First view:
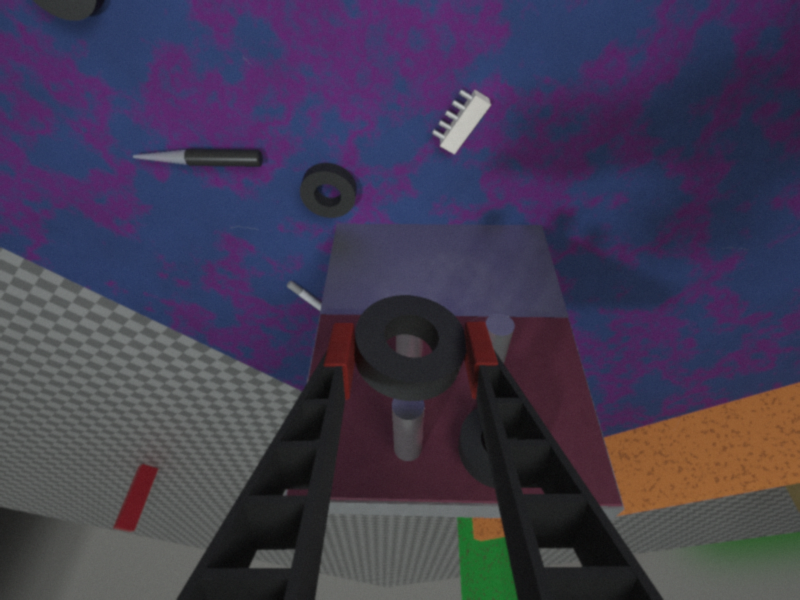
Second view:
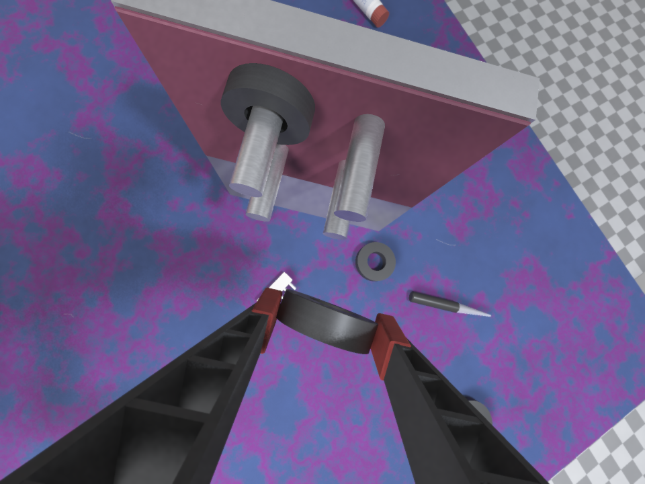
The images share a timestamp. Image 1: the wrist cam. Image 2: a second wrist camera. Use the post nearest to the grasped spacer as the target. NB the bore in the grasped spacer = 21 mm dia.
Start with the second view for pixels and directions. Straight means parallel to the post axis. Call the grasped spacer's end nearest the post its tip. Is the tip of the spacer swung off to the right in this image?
Yes.
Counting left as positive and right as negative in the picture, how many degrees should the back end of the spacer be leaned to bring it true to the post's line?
-8°
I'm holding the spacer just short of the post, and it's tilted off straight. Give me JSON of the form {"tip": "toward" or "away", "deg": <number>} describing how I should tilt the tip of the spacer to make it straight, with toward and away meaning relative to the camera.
{"tip": "away", "deg": 2}
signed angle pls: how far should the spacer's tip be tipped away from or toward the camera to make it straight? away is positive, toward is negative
+2°
